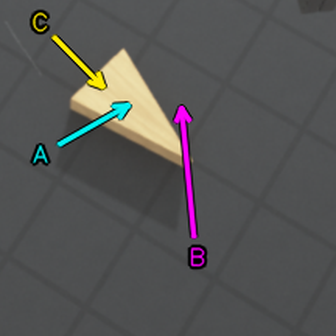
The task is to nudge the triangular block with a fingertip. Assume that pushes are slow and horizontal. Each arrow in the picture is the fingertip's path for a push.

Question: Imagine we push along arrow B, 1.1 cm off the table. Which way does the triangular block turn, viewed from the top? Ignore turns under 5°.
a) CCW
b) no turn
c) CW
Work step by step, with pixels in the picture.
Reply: The push goes from (193, 236) to (181, 108).
In the picture, it goes mostly up.
The center of mass is at (127, 107).
The push's line passes right of the center of mass.
Pushing up, right of the center of mass, turns it counterclockwise.
Answer: a
